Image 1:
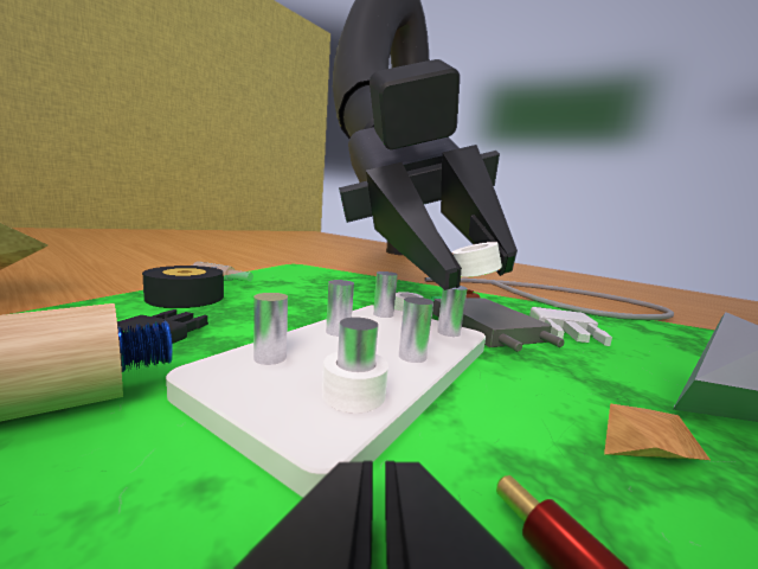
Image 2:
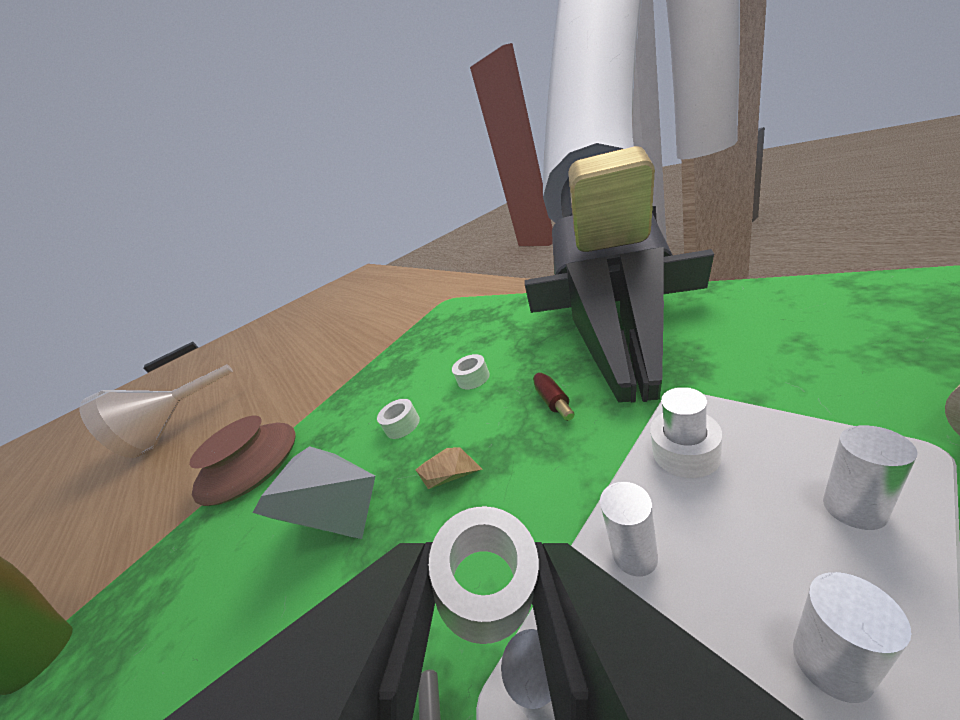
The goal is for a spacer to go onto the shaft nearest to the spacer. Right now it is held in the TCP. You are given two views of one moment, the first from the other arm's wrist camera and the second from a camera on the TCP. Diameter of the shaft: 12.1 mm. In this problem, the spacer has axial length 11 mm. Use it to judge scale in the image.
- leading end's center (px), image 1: (479, 270)
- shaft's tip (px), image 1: (455, 286)
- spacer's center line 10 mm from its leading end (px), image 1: (475, 250)
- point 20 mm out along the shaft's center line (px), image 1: (460, 247)
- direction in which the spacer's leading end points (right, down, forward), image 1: [0.24, 0.95, 0.18]
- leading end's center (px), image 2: (483, 583)
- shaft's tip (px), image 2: (531, 666)
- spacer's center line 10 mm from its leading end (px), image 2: (483, 560)
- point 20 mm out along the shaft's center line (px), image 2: (501, 620)
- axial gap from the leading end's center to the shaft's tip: 10.7 mm
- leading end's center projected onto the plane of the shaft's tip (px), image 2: (498, 606)
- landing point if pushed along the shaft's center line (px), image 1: (475, 292)
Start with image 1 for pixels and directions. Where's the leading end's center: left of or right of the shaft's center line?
right
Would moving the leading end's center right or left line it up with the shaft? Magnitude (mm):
left, 10.3 mm
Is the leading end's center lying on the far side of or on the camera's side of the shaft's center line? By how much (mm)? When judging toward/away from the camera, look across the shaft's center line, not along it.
camera's side, 7.4 mm
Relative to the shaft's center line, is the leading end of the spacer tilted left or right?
right
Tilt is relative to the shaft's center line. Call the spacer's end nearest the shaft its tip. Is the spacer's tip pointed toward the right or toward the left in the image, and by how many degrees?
Toward the right, 18°
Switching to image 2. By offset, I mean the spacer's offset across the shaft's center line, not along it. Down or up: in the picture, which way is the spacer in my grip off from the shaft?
up
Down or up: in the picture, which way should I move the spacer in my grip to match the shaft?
down
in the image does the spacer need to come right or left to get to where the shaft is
right
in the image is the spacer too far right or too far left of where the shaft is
too far left
